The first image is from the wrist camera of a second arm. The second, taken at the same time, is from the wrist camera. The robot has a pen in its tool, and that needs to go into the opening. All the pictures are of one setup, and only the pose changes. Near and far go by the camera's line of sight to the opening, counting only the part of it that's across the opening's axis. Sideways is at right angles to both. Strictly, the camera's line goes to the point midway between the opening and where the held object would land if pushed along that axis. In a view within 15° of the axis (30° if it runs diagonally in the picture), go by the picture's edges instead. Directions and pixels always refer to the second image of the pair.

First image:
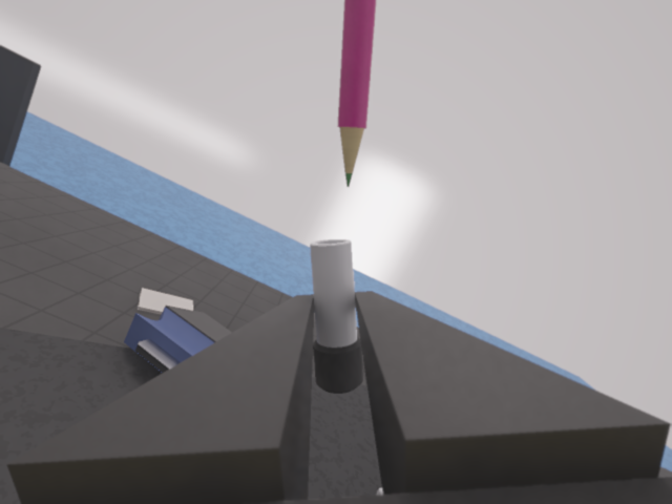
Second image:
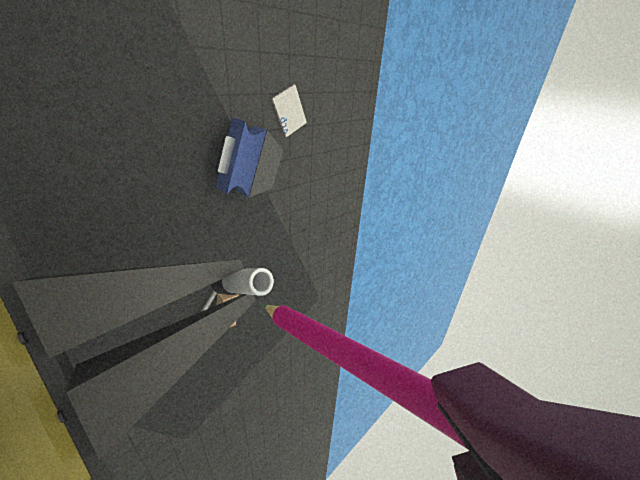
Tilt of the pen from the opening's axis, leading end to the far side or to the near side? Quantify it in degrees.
far side, 3.9°
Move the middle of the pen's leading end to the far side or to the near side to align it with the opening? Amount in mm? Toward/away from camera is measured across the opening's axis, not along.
far side, 7.4 mm
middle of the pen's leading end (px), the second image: (264, 305)

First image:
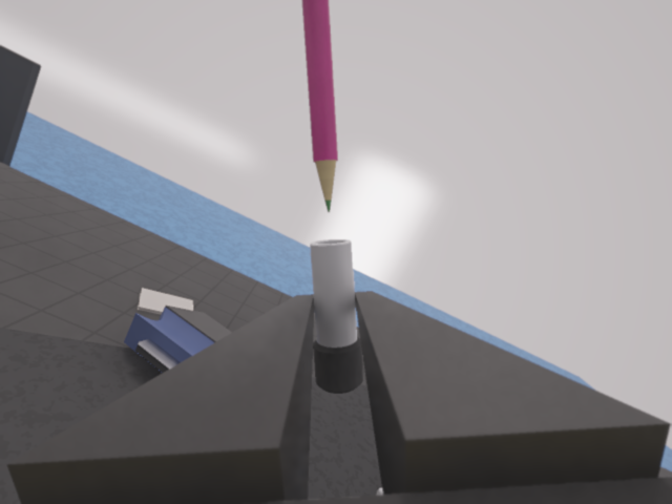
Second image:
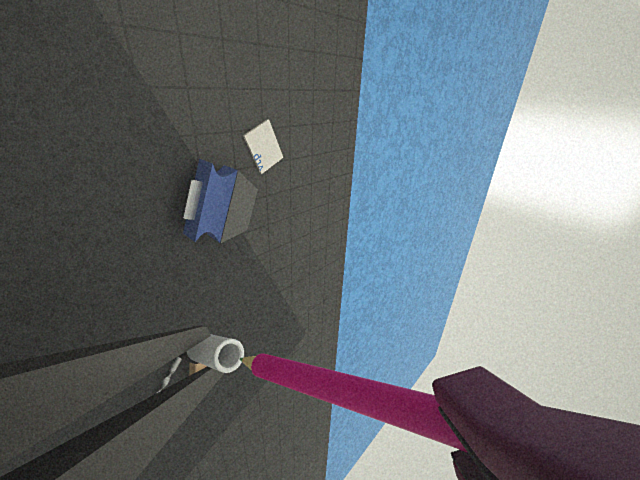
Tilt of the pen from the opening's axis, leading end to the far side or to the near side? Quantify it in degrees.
0.0°
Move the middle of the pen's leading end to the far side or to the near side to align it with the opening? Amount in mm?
0.0 mm
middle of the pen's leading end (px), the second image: (240, 358)

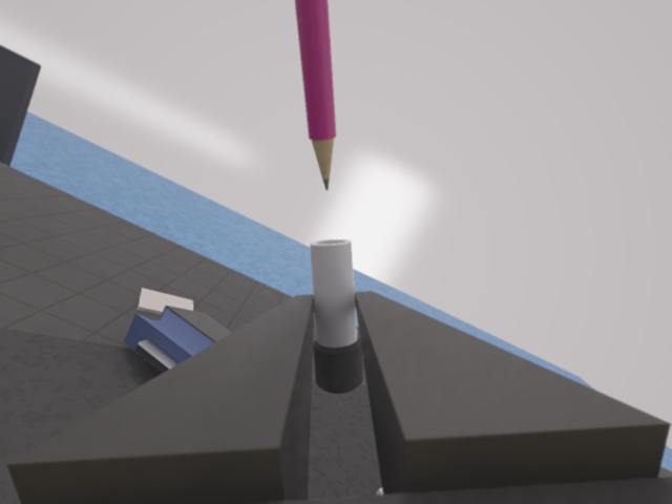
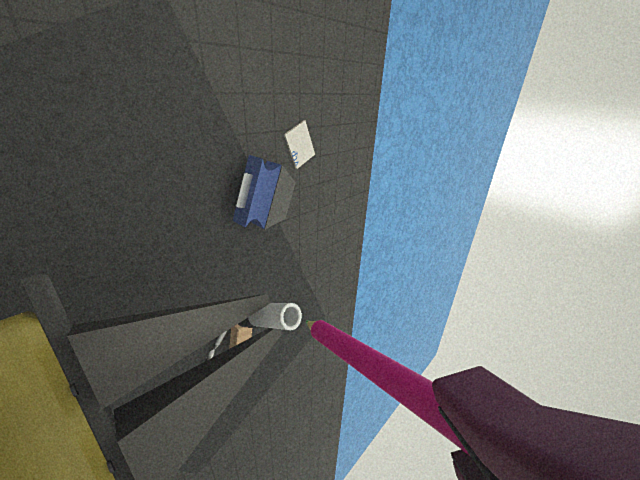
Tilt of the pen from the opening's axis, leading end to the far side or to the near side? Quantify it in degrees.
far side, 19.1°
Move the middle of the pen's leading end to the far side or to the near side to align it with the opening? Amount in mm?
far side, 3.4 mm
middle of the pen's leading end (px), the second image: (306, 321)

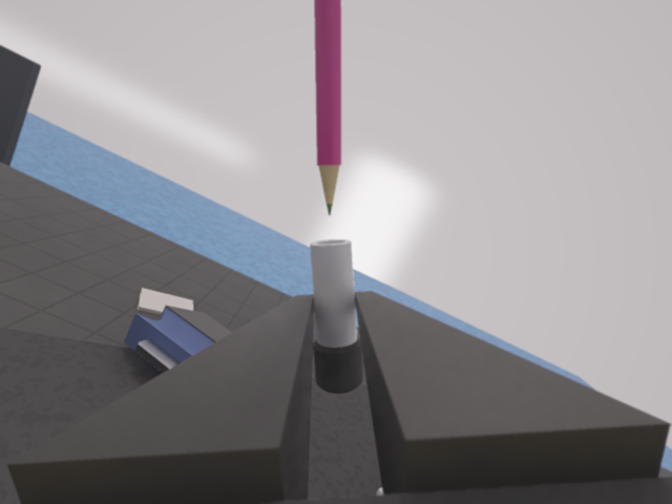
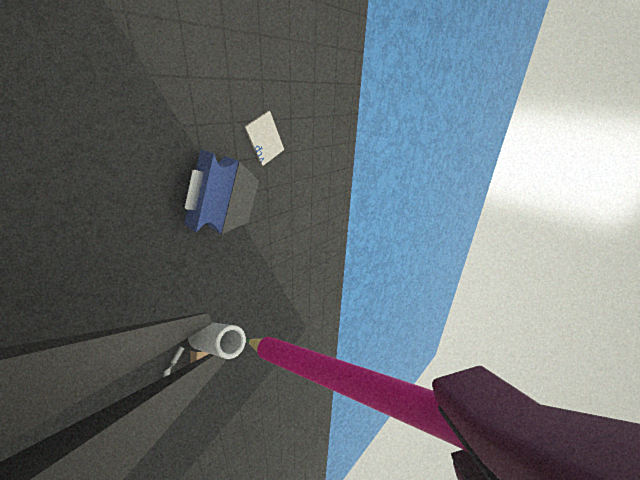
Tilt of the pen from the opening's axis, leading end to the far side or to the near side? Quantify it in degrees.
far side, 0.6°
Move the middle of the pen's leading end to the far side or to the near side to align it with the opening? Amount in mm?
near side, 2.6 mm
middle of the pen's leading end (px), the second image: (247, 340)

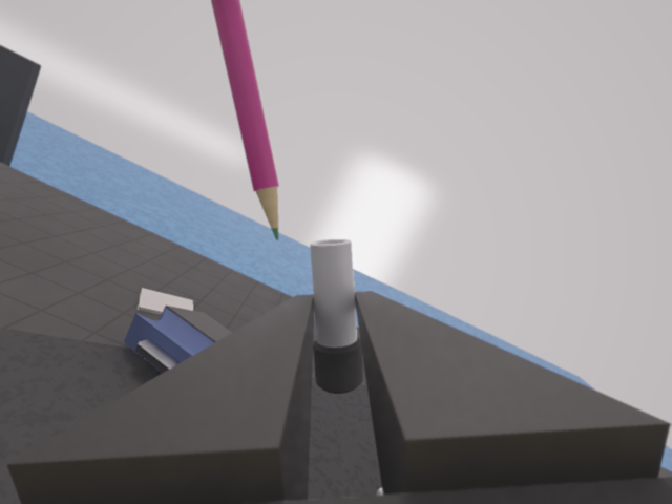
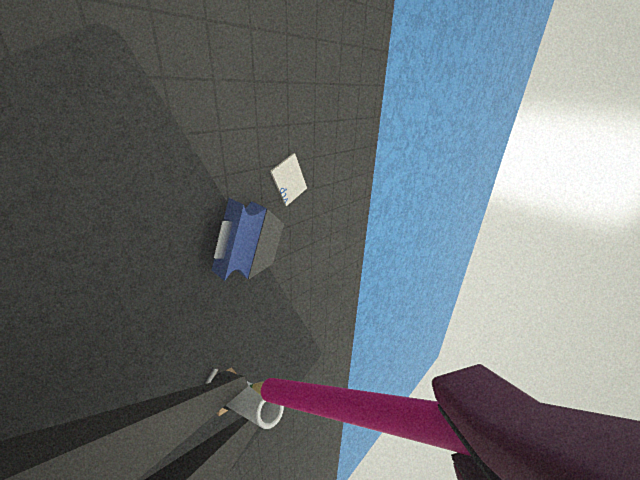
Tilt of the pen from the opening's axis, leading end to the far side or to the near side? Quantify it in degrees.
far side, 5.7°
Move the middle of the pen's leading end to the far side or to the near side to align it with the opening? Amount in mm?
far side, 17.1 mm
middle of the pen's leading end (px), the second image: (250, 385)
